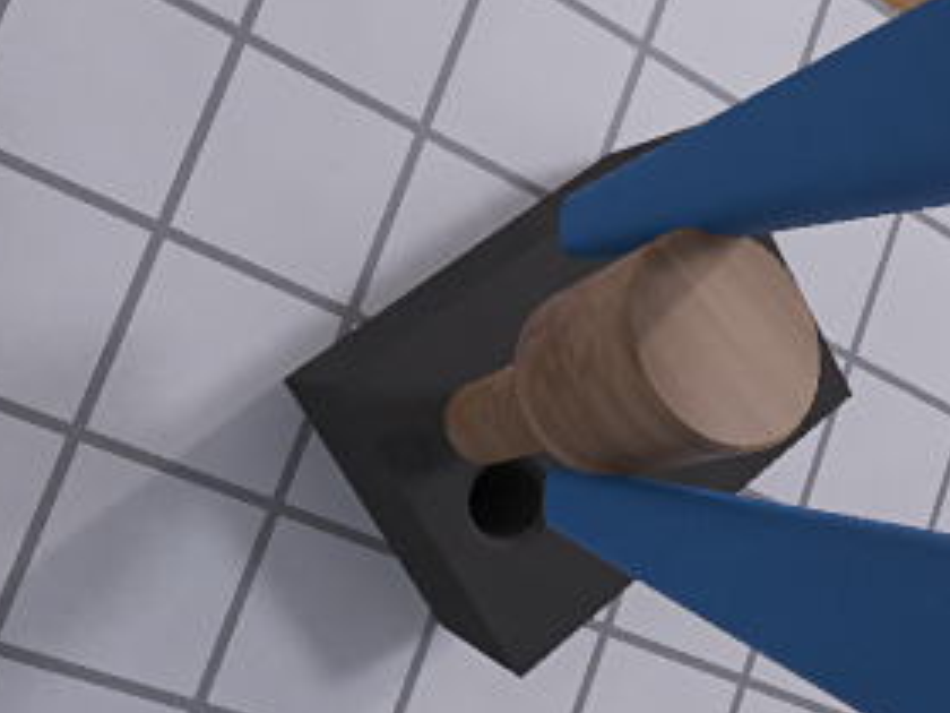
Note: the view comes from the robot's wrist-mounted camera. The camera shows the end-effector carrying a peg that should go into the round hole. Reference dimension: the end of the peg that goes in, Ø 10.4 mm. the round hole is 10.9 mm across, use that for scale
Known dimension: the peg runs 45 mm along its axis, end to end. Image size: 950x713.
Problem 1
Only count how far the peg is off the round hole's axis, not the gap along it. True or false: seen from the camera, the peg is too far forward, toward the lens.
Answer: True
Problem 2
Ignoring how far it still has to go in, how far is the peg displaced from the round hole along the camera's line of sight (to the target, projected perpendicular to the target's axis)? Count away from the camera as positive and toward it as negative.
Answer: -9.4 mm
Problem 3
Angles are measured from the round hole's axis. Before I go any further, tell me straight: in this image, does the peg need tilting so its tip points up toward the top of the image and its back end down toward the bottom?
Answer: Yes
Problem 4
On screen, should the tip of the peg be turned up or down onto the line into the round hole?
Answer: up
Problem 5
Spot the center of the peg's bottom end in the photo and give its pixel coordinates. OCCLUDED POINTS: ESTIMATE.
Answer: [478, 424]
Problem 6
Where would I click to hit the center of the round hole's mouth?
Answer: [509, 501]
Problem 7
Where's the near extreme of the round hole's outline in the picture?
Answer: [473, 493]
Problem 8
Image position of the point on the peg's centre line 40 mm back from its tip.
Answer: [685, 350]
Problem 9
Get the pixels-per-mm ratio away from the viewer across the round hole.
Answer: 6.6
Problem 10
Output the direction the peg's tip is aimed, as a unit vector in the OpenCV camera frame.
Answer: [-0.31, 0.22, 0.93]
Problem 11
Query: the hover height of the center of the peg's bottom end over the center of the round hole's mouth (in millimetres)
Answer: 4.6 mm
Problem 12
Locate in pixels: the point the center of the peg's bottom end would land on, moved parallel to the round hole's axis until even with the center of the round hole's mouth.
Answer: [462, 422]
